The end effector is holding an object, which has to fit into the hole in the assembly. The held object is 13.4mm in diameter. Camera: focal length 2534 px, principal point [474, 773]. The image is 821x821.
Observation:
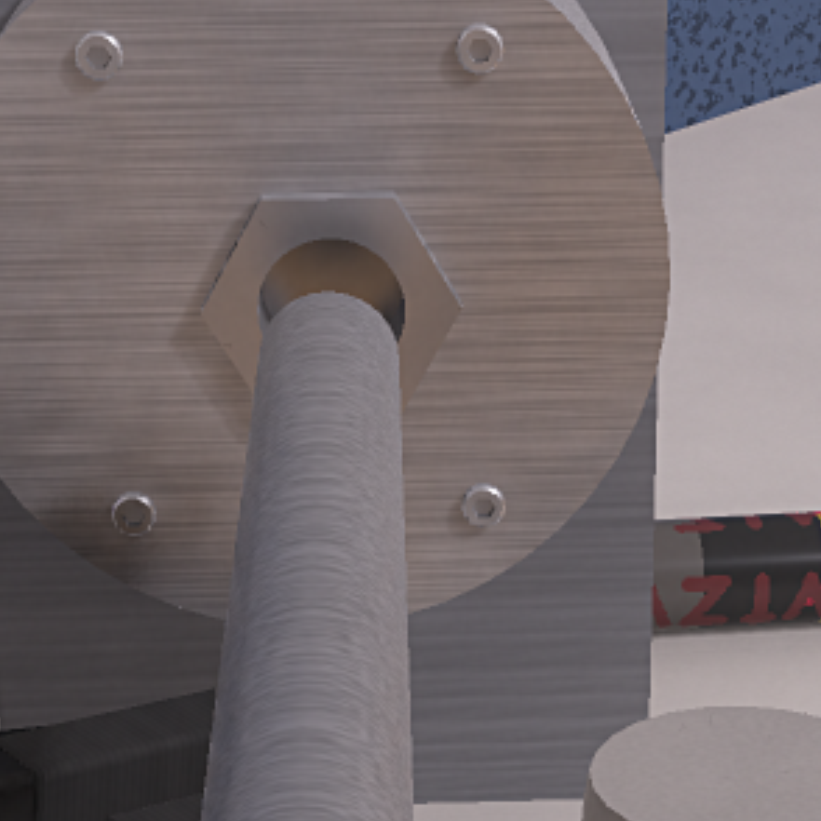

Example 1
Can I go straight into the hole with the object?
Yes. It's lined up and straight, so guide it straight in.
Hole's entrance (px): [331, 311]
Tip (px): [329, 360]
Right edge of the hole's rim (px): [405, 314]
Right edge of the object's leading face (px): [398, 363]
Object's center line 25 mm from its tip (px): [324, 450]
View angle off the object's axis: 18.1 degrees
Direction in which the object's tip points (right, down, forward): [-0.04, -0.46, 0.89]
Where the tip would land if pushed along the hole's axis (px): [330, 310]
